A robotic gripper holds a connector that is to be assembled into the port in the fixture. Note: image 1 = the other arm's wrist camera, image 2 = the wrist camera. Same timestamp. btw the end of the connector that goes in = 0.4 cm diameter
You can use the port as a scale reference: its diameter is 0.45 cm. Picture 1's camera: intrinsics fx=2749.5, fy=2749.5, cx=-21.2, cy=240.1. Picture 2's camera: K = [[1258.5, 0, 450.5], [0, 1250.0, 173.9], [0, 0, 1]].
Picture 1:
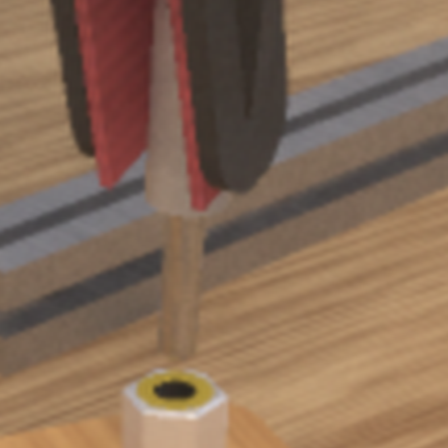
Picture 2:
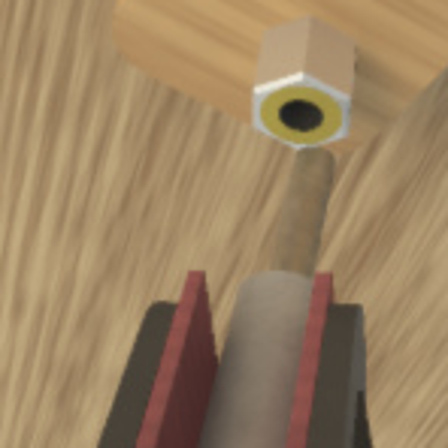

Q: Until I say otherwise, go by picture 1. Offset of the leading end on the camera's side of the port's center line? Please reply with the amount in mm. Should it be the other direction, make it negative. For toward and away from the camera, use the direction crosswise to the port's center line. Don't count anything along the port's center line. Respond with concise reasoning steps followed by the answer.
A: Picture 1: leading end at [176, 352], port at [175, 390]
Picture 2: leading end at [316, 156], port at [301, 115]
Let g be the gap along the axis, d the offset away from picture 1's camera, and s the offset to the right in picture 1
s ≈ 0.1 mm
In picture 1 it looks 3.9 mm out along the axis: 0.87 g + 0.49 d = 3.9
In picture 2 it looks 2.0 mm across the axis (right is positive): 0.64 d - 0.77 s = 2.0
Solving: g = 2.7 mm, d = 3.2 mm
So: -3.2

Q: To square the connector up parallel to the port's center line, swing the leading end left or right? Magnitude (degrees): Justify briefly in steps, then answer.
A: Leading end at [176, 352]
10 mm back along its center line: [182, 267]
If it were straight, that would be at [178, 264]
The difference has a component of 3.9 px right
At about 10.02 px/mm, that's 3.9 / 10.02 = 0.4 mm
Its back end leans asin(0.4 / 10) = 2° that way, so its leading end points left
So: 2° right
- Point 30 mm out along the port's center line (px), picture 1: [179, 118]
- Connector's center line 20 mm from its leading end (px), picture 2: [281, 320]
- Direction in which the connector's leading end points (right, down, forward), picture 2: [0.08, -0.71, 0.70]
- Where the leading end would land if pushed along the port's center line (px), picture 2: [318, 136]
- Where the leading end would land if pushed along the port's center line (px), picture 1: [176, 375]
